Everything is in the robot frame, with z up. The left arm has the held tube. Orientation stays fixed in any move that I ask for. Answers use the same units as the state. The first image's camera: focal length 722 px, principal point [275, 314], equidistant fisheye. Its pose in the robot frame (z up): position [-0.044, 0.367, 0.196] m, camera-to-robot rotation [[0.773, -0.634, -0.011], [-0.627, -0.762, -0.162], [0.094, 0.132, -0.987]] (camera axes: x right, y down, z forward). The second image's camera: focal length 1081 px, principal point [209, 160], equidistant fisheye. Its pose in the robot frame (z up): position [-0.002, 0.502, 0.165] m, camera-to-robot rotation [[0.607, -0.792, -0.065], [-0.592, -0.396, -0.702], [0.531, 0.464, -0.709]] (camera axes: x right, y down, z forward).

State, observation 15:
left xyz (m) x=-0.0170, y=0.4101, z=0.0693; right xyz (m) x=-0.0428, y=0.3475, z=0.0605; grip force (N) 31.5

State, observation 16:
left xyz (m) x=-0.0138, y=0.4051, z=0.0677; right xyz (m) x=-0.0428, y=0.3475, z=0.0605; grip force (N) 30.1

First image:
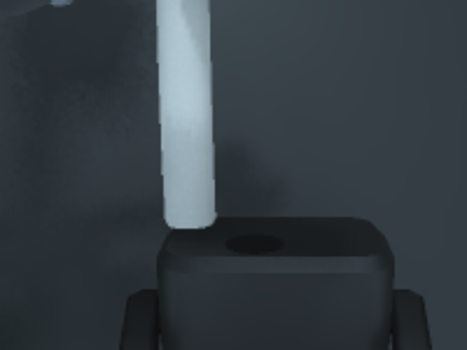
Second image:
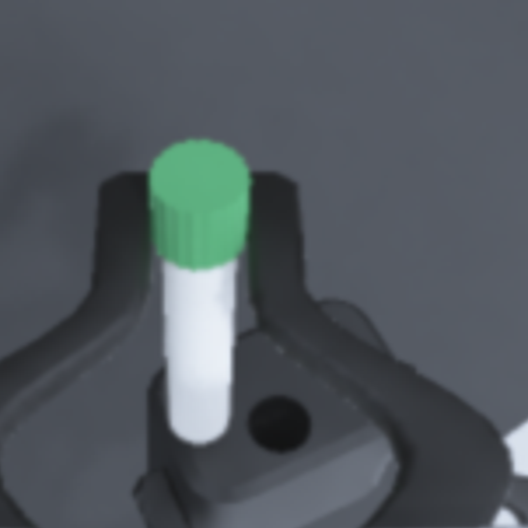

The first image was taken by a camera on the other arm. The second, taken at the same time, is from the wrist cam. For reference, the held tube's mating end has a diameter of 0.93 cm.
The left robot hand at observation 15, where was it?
x=-0.0170, y=0.4101, z=0.0693
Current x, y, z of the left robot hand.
x=-0.0138, y=0.4051, z=0.0677
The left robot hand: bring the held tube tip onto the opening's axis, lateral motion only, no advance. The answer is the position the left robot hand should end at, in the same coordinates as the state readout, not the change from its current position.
x=-0.0060, y=0.3967, z=0.0742
